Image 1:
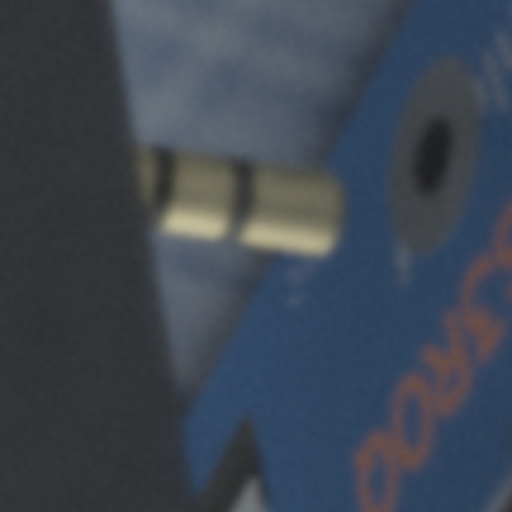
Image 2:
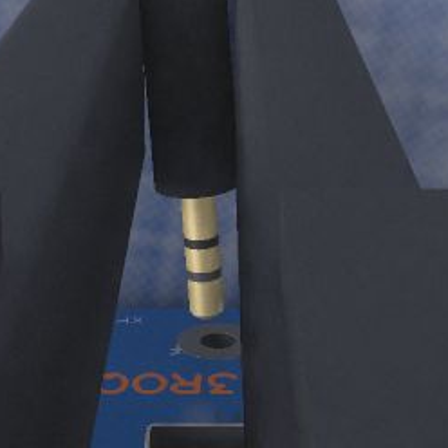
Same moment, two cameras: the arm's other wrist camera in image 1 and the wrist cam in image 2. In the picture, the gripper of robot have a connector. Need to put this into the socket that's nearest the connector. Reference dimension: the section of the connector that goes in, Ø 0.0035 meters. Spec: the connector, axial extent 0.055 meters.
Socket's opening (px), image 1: [433, 155]
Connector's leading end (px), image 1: [336, 214]
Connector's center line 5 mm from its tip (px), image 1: [224, 197]
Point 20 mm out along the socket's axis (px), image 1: [2, 64]
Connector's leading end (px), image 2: [207, 313]
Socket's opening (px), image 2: [218, 340]
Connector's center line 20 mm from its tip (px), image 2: [192, 126]
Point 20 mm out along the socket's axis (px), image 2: [218, 161]
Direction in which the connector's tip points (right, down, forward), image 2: [0.07, 0.98, 0.21]
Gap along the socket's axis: 4.8 mm
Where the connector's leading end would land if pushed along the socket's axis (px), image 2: [207, 357]
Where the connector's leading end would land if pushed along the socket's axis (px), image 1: [440, 235]

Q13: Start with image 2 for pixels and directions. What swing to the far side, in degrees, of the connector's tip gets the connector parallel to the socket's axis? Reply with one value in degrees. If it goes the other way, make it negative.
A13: 0.2

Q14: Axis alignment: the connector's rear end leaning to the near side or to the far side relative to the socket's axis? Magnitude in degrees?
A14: 0.2 degrees to the far side

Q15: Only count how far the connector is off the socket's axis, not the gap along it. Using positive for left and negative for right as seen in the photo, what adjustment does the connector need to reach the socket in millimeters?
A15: -1.1 mm

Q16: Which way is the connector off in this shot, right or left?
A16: It's off to the left.

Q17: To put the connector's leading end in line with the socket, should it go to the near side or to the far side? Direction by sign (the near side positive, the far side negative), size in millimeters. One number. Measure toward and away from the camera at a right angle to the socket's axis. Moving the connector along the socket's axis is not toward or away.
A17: -3.9

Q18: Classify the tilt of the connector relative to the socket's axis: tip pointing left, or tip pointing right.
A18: Right

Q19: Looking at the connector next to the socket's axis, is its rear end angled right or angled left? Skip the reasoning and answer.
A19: Left
